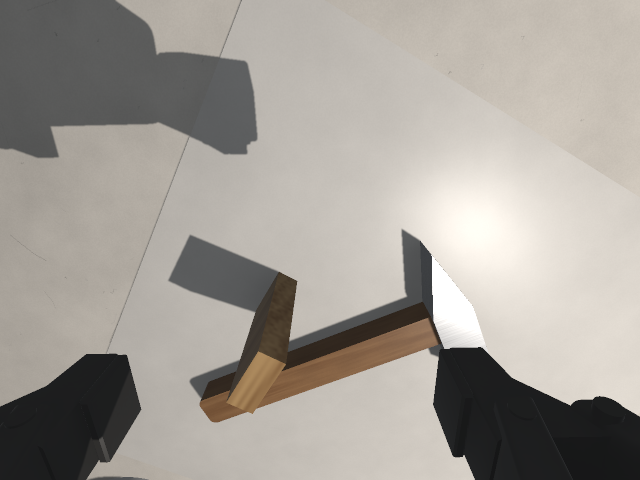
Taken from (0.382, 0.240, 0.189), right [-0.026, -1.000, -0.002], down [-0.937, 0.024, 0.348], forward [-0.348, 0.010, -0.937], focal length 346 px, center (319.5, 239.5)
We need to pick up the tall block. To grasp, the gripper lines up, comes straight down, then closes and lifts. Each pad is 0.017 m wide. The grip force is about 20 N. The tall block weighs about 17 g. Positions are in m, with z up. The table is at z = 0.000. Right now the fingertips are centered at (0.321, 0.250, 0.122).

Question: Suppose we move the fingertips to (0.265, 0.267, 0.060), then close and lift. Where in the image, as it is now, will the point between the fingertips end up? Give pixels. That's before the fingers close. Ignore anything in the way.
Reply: (269, 379)

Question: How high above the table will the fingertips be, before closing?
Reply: 0.060 m

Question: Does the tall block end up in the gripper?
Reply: Yes.

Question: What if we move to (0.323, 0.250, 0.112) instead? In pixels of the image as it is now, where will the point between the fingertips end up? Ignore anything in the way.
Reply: (289, 345)

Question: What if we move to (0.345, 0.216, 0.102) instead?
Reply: (409, 252)
